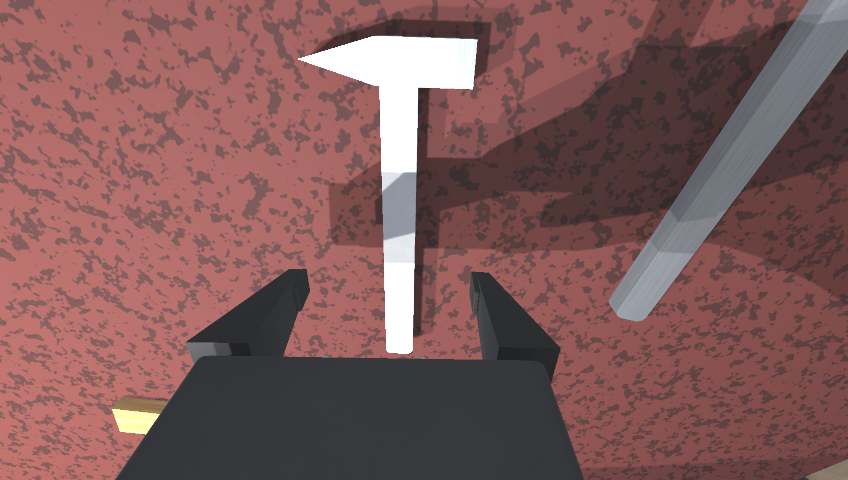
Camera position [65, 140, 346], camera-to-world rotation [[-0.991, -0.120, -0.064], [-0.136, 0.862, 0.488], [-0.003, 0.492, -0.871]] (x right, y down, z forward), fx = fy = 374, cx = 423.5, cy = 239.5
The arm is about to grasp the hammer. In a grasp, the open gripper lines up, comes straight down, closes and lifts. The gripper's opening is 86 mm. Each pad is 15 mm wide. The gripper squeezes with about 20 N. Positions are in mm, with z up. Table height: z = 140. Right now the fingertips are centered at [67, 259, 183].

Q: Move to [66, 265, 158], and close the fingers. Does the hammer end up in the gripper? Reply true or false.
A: false
